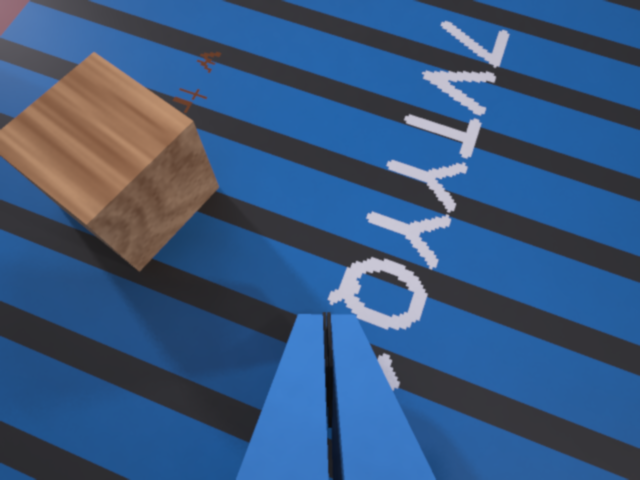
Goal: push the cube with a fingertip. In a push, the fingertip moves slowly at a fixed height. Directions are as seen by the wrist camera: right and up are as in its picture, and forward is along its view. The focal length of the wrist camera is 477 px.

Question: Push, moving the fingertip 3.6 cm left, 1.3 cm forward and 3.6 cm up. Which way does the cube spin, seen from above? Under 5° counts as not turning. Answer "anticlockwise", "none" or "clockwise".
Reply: anticlockwise

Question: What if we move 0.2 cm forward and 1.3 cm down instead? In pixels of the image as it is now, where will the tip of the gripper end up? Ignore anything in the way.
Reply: [325, 400]

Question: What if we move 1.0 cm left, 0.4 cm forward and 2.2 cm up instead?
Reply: [277, 229]

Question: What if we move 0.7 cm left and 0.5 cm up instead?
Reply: [293, 312]

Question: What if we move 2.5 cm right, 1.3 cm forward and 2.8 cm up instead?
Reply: [436, 204]
